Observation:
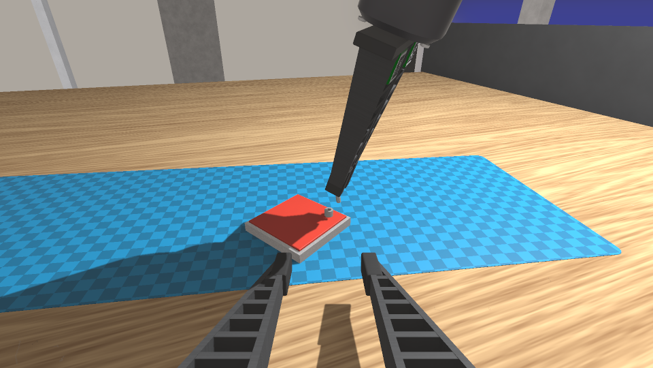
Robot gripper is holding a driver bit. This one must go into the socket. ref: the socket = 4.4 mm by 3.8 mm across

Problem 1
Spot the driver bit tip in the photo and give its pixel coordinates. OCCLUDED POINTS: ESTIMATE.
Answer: (338, 202)
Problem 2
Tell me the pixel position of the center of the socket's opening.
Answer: (328, 209)
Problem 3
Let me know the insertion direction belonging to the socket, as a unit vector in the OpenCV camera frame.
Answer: [-0.01, 0.88, 0.47]
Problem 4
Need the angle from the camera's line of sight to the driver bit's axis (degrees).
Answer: 57
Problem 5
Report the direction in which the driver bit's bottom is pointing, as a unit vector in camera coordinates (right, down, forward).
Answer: [0.13, 0.86, 0.50]
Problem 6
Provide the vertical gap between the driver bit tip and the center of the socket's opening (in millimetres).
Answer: 10.3
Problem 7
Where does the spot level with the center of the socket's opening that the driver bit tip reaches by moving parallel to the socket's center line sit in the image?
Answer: (338, 212)
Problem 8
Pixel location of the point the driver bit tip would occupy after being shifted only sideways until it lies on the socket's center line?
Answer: (329, 199)
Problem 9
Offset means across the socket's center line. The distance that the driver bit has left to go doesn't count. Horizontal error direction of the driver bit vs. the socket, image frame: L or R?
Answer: R
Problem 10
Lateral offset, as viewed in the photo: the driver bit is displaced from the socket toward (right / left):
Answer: Right
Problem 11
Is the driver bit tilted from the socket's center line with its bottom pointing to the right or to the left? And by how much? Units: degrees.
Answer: Can't tell exactly from this view: probably between 1 degree left and 49 degrees right. I'd look again from closer, or from another side.
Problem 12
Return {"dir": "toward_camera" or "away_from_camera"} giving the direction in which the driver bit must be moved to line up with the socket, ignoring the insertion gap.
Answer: {"dir": "away_from_camera"}
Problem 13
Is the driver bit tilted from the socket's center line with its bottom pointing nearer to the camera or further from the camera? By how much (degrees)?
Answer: Unclear from this view: somewhere between 7 degrees nearer and 54 degrees further. A closer look or another angle would help.
